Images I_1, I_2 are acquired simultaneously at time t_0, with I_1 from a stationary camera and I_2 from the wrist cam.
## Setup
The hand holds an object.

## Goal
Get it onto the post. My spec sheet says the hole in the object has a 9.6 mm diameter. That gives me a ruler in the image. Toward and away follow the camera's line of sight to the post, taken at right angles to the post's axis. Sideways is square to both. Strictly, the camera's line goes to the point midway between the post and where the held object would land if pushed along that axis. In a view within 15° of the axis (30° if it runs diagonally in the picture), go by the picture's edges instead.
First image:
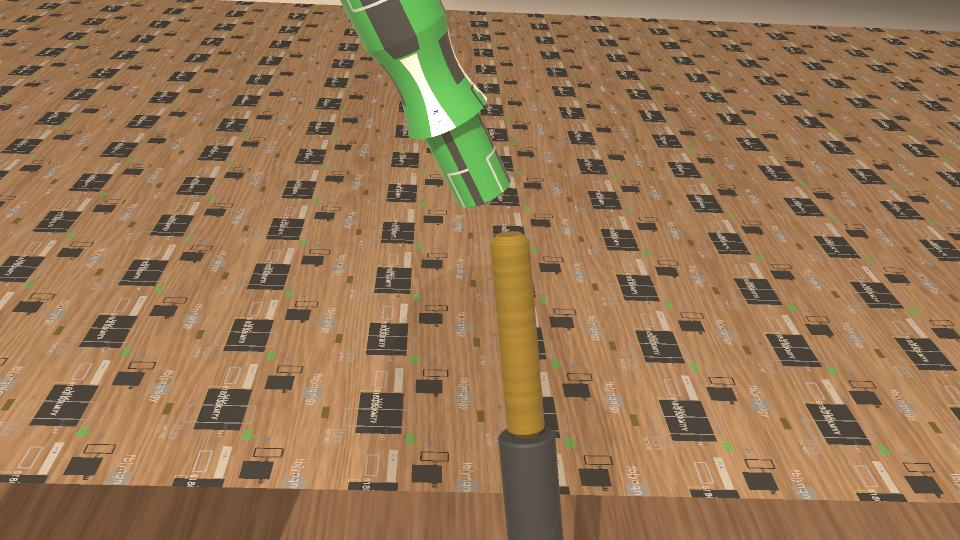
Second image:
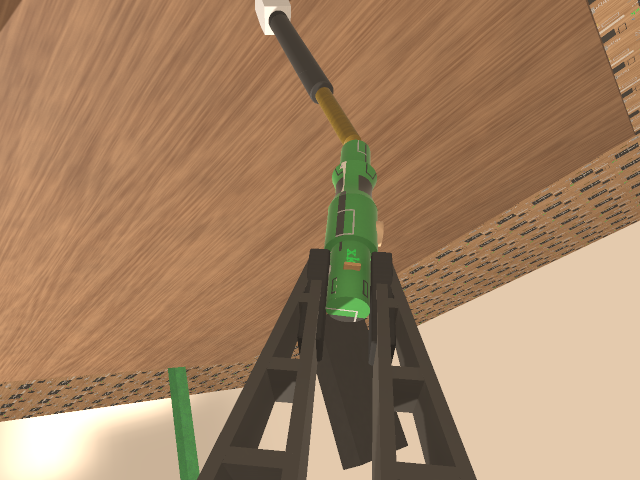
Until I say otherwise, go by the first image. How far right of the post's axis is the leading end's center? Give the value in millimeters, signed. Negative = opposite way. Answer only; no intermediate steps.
-4.7

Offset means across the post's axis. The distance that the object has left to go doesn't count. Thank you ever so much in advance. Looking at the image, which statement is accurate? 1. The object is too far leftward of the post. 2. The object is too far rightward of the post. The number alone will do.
1

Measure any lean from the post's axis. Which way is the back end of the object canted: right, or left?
It's canted left.

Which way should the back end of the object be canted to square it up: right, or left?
It should be canted right.

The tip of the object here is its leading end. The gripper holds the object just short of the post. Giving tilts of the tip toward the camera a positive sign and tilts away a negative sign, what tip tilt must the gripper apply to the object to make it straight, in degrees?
+13.2°

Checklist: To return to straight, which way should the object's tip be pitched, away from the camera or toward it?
The tip should be pitched 13.2° toward the camera.
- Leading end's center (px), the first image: (484, 192)
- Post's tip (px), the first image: (508, 234)
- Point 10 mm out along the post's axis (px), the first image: (505, 190)
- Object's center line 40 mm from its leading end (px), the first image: (406, 32)
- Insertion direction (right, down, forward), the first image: [0.09, 0.96, 0.25]
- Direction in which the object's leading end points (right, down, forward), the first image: [0.41, 0.80, 0.43]
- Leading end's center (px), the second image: (355, 151)
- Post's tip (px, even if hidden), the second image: (353, 144)
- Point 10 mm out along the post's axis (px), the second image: (361, 157)
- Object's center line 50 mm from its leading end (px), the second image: (351, 229)
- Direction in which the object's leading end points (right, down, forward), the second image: [0.09, -0.72, 0.69]
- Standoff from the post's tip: 10.0 mm
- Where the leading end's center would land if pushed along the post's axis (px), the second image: (348, 139)
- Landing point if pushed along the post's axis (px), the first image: (488, 235)

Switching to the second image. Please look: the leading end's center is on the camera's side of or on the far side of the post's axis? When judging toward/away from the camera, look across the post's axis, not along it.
Camera's side
